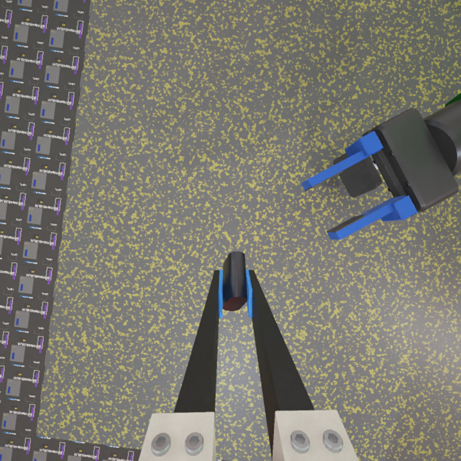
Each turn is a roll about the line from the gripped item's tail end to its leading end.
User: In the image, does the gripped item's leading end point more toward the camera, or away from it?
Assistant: away
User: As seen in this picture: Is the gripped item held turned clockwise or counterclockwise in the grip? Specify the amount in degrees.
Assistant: 17° clockwise
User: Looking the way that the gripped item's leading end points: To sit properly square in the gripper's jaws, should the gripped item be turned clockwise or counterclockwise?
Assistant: counterclockwise
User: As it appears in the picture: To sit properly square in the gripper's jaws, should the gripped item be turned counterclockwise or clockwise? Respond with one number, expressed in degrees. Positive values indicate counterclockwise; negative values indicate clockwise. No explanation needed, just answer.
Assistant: 17
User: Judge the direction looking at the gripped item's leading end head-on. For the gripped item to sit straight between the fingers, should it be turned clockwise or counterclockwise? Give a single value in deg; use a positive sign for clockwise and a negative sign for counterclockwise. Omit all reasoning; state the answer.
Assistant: 17
